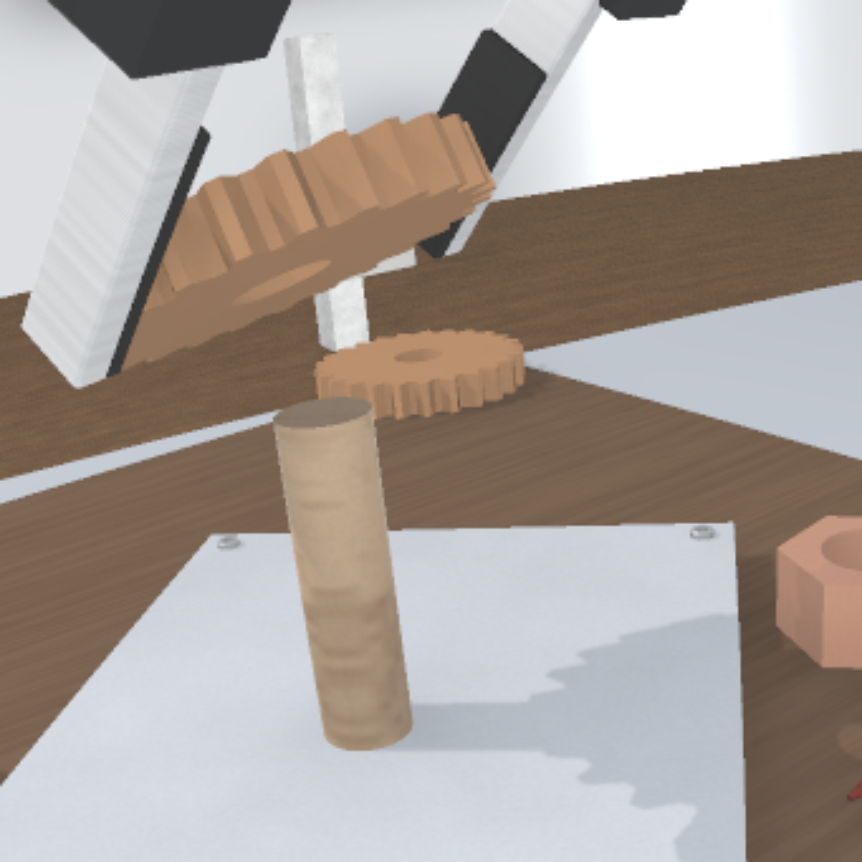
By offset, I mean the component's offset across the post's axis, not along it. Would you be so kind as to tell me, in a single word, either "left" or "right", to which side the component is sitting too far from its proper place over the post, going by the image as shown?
left

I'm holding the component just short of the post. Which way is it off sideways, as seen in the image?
Left.

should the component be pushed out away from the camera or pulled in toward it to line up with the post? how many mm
pulled in toward the camera, 3.0 mm

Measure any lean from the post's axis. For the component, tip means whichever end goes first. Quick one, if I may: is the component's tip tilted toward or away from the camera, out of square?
Toward

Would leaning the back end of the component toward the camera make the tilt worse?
No

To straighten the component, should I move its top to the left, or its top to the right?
Top to the right

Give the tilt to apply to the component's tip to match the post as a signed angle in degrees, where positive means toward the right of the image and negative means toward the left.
-16°
